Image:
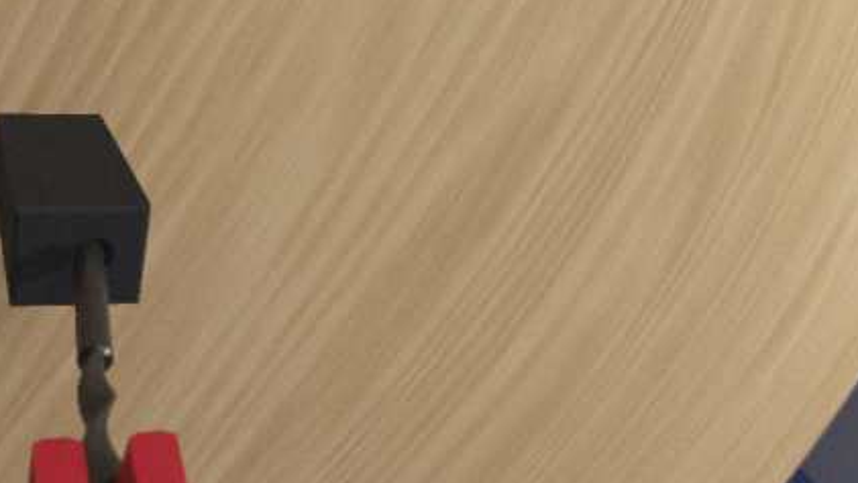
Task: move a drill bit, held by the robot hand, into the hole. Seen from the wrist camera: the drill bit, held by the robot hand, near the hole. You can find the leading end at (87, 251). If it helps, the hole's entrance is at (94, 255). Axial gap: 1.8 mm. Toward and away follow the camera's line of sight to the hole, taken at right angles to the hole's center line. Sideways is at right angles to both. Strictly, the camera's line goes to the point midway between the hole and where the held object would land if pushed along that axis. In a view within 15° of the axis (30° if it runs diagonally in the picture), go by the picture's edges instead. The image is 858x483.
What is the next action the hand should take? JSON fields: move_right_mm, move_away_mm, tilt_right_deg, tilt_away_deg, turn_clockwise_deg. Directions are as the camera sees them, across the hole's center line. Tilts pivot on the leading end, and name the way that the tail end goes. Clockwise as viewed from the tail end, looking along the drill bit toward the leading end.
{"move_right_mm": 0.8, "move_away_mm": 2.2, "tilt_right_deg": 7, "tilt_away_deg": 3, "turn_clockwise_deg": 0}
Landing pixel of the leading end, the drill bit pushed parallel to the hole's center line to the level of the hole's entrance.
(85, 246)
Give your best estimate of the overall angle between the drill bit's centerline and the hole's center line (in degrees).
7
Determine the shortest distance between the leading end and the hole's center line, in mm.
2.3
